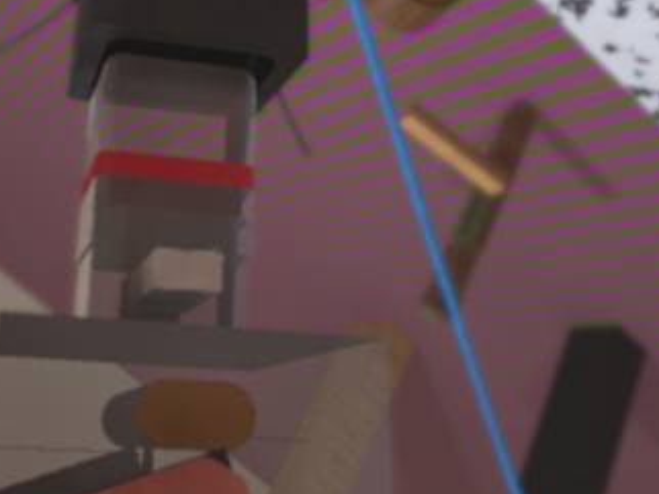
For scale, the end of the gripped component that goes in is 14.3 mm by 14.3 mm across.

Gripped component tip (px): (169, 86)
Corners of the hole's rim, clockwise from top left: (110, 34), (283, 57), (238, 112), (88, 94)
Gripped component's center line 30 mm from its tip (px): (150, 411)
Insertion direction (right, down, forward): [0.04, -0.92, 0.40]
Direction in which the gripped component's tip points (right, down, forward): [0.04, -0.92, 0.40]
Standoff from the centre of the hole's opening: 1 mm
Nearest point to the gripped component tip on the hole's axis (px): (179, 87)
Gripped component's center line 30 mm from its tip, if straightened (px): (149, 411)
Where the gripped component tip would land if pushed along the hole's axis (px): (170, 75)

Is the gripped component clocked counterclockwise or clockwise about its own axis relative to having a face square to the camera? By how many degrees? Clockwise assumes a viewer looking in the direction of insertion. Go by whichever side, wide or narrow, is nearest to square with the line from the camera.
Clockwise, 10.1°

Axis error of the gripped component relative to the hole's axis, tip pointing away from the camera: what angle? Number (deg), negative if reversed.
0.1

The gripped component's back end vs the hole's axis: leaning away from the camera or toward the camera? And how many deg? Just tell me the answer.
Toward, 0.1°

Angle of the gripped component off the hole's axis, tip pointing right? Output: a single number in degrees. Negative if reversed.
-0.1
